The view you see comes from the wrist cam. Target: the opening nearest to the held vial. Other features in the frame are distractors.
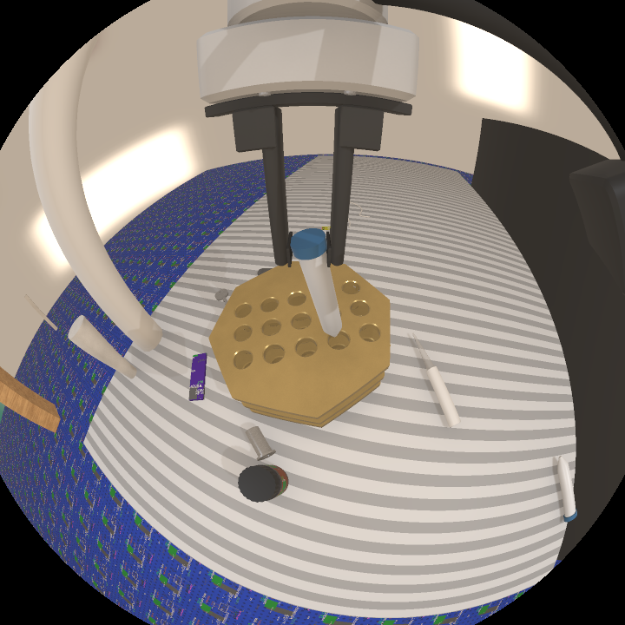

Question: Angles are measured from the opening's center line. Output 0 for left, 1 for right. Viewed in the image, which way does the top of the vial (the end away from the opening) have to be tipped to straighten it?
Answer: 1
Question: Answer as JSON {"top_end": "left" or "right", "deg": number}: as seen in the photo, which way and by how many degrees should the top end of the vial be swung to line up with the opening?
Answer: {"top_end": "right", "deg": 6.9}
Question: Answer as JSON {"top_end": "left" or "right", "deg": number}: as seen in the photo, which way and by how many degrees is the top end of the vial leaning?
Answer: {"top_end": "left", "deg": 6.9}
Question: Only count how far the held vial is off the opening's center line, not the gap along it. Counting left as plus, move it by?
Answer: -3.8 mm
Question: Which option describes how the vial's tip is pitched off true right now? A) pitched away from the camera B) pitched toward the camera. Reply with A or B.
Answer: A
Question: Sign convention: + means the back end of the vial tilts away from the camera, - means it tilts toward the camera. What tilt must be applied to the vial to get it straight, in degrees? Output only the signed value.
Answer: +1.8
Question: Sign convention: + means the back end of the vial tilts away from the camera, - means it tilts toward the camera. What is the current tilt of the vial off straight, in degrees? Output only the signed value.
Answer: -1.8
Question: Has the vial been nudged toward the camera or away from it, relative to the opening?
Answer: Away from it
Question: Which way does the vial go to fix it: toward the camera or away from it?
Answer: Toward the camera, 4.8 mm.
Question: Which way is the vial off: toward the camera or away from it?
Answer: Away from the camera, 4.8 mm.
